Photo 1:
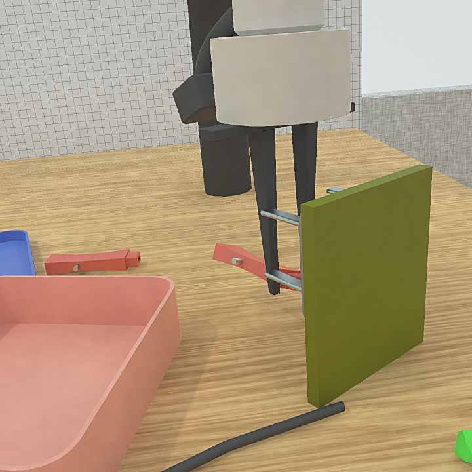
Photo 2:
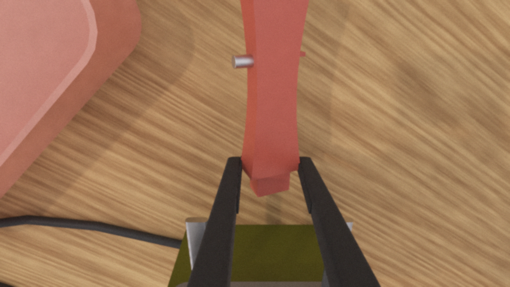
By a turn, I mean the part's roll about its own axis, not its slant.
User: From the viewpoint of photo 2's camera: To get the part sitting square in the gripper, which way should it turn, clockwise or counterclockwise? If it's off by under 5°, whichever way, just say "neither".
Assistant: clockwise
